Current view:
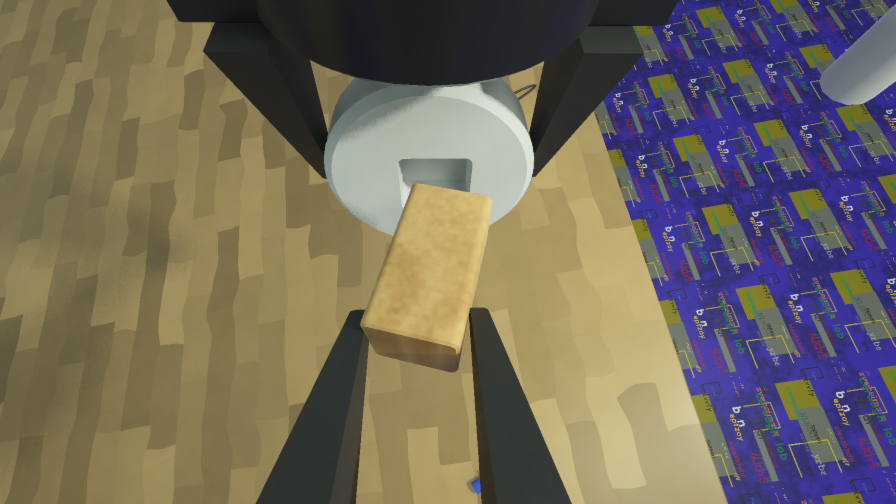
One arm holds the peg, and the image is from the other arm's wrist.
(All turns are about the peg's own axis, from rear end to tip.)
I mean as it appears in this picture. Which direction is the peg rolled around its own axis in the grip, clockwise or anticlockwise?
anticlockwise

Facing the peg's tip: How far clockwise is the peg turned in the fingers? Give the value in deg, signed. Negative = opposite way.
1.8

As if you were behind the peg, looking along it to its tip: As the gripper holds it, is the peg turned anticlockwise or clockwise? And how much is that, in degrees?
1.8° anticlockwise
